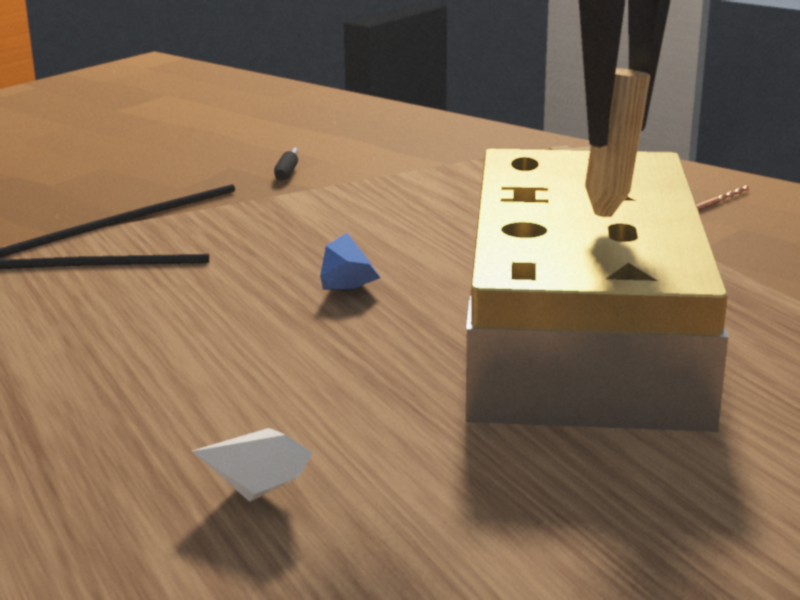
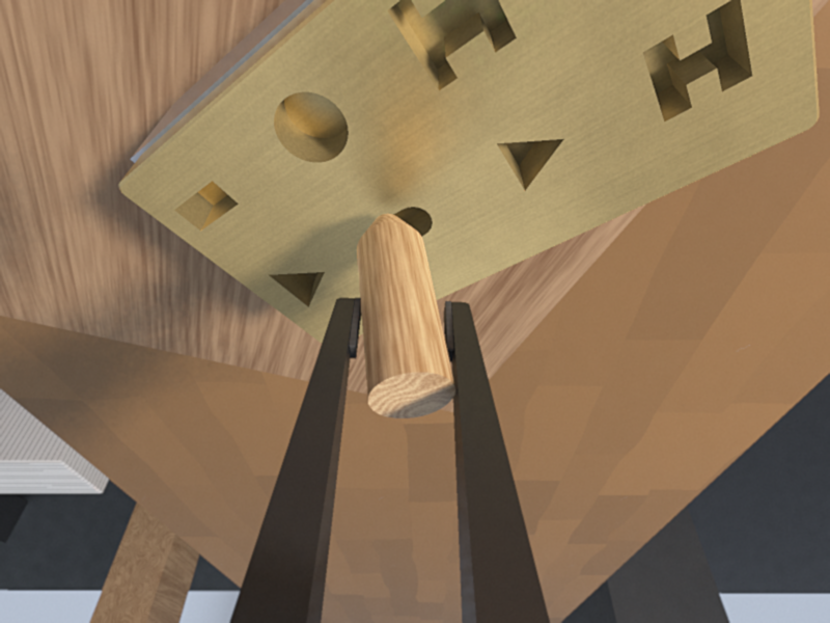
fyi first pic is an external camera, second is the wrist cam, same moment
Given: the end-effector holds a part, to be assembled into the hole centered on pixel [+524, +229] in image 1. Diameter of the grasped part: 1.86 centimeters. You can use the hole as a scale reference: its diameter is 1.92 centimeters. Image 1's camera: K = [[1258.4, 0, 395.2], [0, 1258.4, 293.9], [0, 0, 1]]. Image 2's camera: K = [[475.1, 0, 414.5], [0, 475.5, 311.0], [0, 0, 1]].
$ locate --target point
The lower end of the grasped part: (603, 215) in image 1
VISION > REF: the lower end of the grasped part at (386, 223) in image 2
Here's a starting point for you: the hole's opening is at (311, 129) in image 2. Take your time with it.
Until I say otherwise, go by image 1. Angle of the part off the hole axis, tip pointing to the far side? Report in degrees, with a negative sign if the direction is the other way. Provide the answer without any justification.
-6
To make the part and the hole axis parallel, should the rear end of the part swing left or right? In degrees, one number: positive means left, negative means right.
+6
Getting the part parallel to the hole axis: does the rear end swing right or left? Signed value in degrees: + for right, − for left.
-6
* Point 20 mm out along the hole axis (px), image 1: (525, 183)
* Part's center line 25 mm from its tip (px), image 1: (612, 154)
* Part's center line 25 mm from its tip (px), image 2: (395, 285)
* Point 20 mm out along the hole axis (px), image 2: (298, 170)
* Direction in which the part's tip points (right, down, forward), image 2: [-0.13, -0.75, 0.65]
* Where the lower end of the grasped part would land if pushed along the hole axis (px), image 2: (387, 210)
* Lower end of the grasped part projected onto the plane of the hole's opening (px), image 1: (602, 230)
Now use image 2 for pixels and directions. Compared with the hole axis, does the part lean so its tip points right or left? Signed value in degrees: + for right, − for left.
-8
